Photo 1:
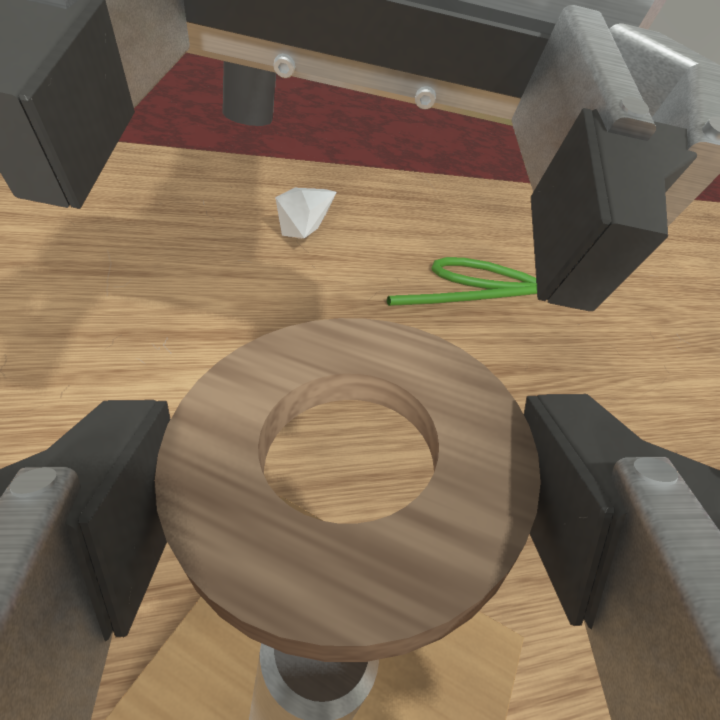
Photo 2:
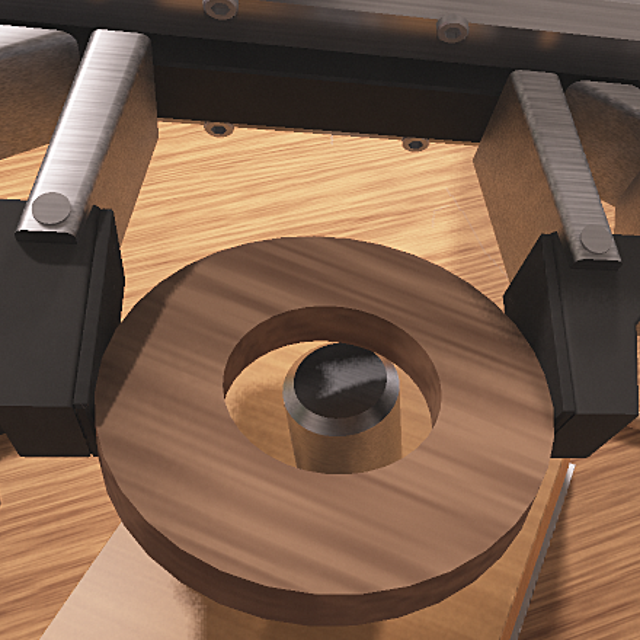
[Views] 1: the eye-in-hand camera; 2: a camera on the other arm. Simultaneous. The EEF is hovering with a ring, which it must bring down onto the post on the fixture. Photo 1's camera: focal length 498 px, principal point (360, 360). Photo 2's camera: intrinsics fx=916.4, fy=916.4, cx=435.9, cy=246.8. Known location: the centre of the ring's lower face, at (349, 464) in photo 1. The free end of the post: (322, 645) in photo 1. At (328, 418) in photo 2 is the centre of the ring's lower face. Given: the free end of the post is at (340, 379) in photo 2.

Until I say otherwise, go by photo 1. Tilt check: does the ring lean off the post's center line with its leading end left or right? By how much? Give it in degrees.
9 deg right

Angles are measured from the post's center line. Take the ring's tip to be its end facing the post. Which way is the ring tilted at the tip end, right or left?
Right

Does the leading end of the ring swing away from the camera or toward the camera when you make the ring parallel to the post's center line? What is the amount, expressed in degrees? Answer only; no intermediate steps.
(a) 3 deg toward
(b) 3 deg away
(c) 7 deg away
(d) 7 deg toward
d

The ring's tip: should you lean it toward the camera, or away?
toward

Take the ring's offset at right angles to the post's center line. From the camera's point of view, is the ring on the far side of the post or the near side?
The far side

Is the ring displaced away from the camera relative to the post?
Yes
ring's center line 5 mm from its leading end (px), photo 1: (348, 446)
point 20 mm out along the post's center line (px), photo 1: (343, 589)
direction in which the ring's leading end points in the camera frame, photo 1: [-0.01, 0.70, 0.71]
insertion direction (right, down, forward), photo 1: [-0.19, 0.74, 0.64]
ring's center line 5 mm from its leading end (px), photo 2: (332, 393)
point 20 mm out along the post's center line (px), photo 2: (331, 298)
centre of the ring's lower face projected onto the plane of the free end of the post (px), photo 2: (339, 493)
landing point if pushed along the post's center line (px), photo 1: (331, 527)

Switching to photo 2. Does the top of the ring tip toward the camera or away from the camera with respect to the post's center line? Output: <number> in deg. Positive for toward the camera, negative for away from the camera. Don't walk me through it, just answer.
-3

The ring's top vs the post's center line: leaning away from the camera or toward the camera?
away
